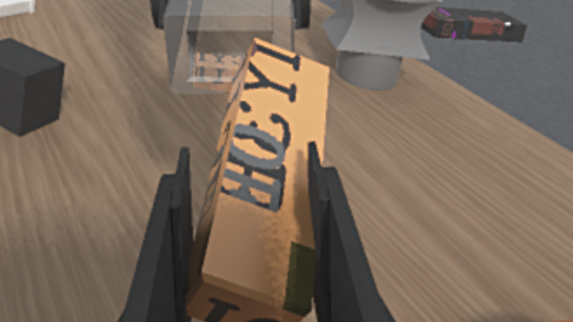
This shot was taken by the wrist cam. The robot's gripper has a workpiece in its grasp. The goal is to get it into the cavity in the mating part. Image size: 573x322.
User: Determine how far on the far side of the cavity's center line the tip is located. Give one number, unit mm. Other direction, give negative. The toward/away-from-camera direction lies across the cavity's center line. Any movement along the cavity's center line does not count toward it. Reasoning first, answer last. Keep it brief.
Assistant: Tip at [281, 68], cavity at [230, 56]
Gap along the axis ≈ 4.0 mm
Pushed straight in, it lands at [281, 54]
Its miss has a component of 3.9 px closer to the camera
Scale that way ≈ 3.77 px/mm
Offset = 3.9 / 3.77 = 1.0 mm
Answer: -1.0
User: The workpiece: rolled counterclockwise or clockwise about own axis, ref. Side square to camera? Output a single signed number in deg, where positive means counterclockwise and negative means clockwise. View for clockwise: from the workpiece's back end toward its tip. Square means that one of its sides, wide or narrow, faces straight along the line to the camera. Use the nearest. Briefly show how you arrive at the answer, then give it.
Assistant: Across its tip, its midline runs from [248, 55] to [314, 81]
Square to the camera, that would run from [246, 62] to [317, 74]
So it's rolled about 16° clockwise
Answer: -16
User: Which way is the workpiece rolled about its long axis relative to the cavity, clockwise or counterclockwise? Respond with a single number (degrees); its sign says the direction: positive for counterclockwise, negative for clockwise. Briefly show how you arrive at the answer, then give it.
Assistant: Across its tip, its midline runs from [248, 55] to [314, 81]
Matched to the cavity, that would run from [246, 65] to [317, 71]
So it's rolled about 22° clockwise
Answer: -22
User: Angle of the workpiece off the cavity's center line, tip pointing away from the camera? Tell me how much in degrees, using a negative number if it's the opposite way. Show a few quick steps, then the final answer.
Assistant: If it were straight, the workpiece would be seen about 43° from end-on
It's seen about 44° from end-on
Its back end leans 44 - 43 = 1° farther from the camera, so its tip points closer to the camera
Answer: -1
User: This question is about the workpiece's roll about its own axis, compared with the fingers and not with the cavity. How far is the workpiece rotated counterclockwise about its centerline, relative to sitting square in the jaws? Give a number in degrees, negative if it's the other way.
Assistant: -22
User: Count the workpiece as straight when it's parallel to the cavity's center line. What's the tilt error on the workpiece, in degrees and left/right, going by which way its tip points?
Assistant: 7° right
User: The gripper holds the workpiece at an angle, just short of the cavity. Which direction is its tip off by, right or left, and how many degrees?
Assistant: Right, 7 degrees
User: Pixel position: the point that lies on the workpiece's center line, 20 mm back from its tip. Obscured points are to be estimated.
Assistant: [268, 151]
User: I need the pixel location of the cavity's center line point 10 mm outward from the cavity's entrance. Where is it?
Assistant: [227, 93]
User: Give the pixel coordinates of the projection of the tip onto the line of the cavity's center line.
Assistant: [229, 70]
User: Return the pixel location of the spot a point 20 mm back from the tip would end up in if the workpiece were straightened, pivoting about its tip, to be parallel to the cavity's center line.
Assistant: [282, 152]
